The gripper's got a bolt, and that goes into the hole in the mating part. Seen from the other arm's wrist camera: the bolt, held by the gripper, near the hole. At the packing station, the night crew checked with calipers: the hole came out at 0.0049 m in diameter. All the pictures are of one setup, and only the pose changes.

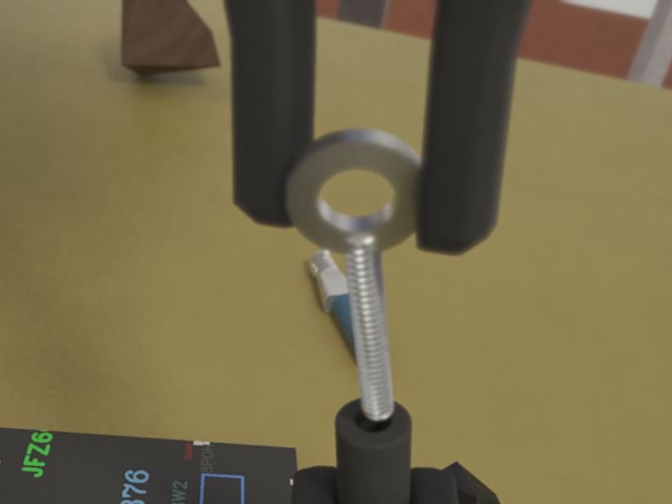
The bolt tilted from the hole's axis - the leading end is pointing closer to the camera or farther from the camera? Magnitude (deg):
10.5° farther
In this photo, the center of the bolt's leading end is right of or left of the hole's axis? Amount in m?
0.001 m right
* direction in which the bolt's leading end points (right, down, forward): [0.13, 0.72, 0.69]

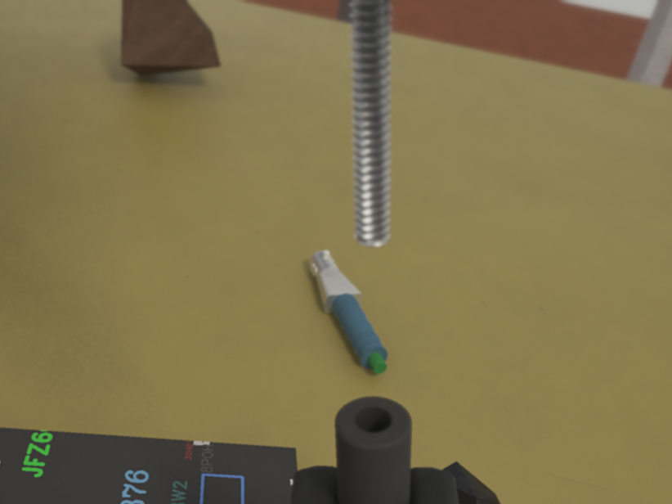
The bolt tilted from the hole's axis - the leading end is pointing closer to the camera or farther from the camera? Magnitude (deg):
0.0°
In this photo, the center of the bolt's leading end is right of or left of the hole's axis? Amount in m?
0.000 m
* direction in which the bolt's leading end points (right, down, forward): [0.05, 0.83, 0.55]

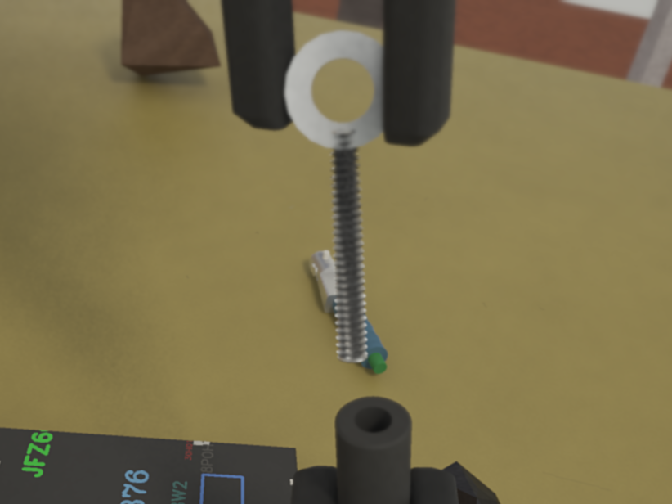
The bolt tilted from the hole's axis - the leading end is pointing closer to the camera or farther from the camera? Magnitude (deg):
20.6° closer
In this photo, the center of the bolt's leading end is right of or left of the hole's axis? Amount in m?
0.003 m left
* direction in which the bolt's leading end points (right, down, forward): [0.05, 0.97, 0.22]

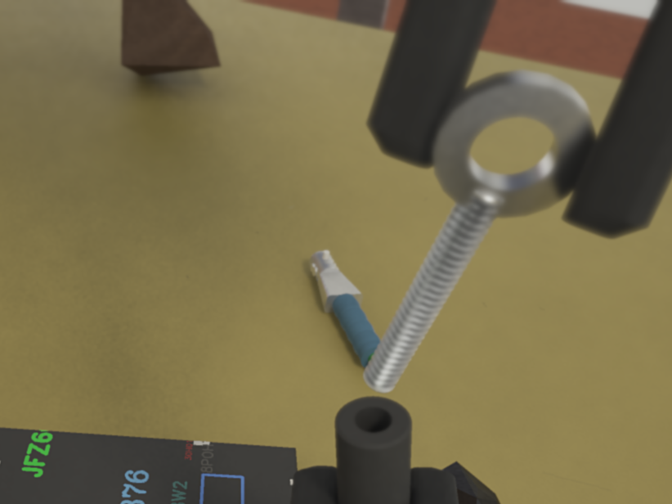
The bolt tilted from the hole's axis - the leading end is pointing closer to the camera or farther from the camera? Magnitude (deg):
9.9° farther
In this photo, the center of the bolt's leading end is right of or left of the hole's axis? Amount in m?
0.001 m right
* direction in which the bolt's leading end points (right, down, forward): [-0.28, 0.68, 0.68]

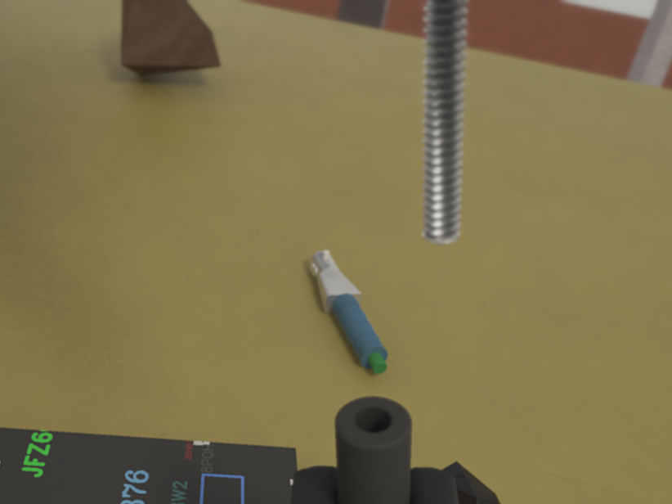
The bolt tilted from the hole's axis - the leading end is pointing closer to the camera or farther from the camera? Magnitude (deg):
3.3° closer
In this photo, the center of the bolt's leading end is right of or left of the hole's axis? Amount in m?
0.007 m right
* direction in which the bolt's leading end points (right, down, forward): [0.07, 0.86, 0.50]

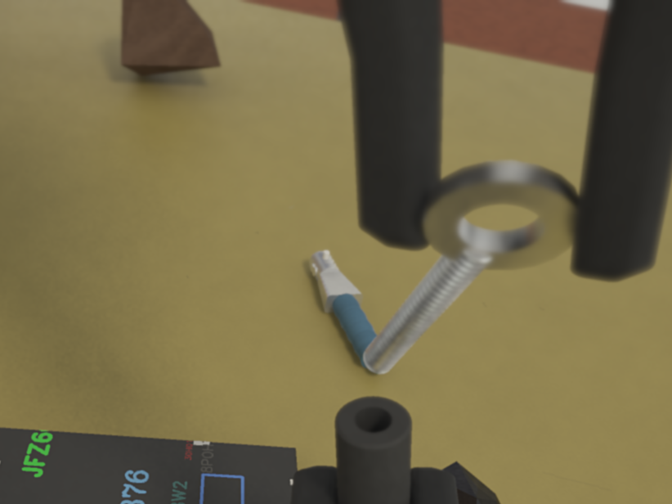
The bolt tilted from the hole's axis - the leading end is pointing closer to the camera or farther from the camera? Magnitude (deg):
27.8° farther
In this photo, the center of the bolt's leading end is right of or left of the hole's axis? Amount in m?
0.001 m right
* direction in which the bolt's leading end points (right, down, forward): [-0.25, 0.45, 0.86]

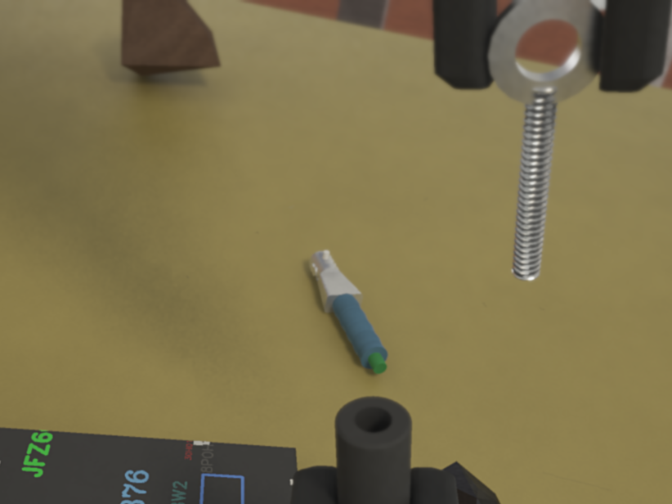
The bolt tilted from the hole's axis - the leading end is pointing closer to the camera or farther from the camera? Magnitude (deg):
5.8° farther
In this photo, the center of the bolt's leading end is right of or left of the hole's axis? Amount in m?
0.019 m right
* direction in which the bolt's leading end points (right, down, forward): [0.10, 0.77, 0.62]

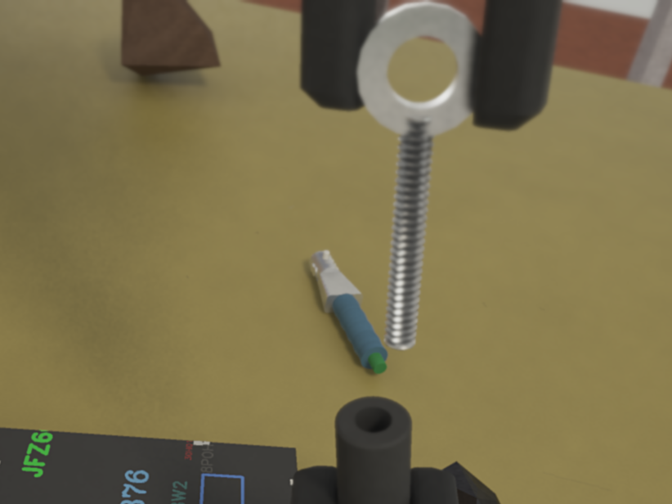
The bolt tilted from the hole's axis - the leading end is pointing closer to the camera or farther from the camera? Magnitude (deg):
6.7° closer
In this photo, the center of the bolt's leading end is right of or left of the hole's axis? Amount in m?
0.003 m right
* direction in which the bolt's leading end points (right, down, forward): [-0.01, 0.89, 0.46]
